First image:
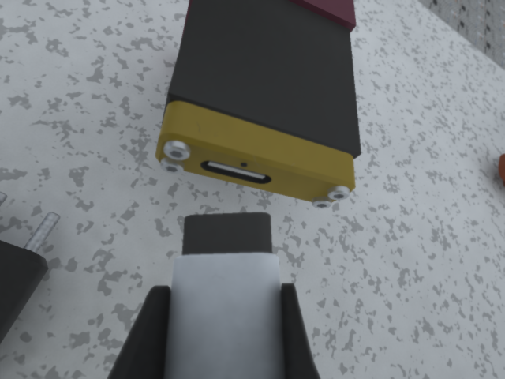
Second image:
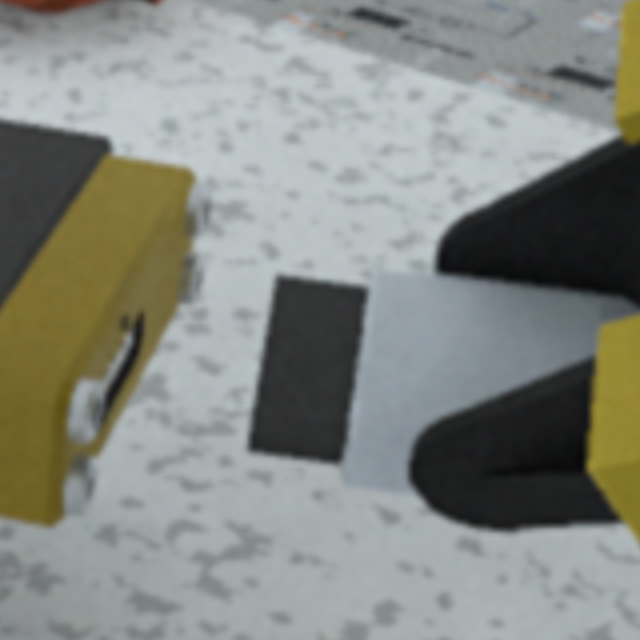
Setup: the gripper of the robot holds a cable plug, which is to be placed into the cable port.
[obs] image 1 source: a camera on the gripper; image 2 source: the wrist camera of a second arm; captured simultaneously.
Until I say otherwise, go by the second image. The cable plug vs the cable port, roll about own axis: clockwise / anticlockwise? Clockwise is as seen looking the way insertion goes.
anticlockwise
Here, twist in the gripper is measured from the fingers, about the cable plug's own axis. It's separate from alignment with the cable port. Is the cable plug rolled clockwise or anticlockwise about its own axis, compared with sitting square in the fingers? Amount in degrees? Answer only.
4° anticlockwise
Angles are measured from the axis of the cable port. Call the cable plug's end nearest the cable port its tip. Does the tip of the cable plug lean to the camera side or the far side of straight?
It leans to the camera side, by 6°.
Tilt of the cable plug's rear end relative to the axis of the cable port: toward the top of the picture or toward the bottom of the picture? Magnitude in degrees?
3° up
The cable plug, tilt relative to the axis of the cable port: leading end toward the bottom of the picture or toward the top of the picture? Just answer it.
down
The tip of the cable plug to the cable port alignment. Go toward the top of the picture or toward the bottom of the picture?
down
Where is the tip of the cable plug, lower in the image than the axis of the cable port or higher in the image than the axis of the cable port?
higher
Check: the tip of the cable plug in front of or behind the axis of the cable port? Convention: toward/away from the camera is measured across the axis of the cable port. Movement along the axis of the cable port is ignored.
in front
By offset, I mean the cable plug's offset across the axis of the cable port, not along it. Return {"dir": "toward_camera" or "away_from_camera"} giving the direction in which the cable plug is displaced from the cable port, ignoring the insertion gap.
{"dir": "toward_camera"}
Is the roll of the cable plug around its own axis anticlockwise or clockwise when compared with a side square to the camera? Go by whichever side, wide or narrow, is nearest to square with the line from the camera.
clockwise
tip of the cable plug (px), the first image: (227, 216)
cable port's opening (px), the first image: (236, 173)
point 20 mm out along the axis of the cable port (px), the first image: (229, 236)
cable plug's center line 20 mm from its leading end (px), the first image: (226, 298)
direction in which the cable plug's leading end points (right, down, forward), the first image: [-0.02, -0.92, 0.38]
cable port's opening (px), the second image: (119, 371)
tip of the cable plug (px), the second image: (261, 361)
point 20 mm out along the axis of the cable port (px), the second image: (288, 403)
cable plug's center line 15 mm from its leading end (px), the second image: (396, 380)
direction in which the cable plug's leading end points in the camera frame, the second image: [-0.98, -0.16, 0.13]
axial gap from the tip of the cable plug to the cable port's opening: 17 mm
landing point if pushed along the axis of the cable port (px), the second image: (116, 335)
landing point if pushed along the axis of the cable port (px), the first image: (234, 161)
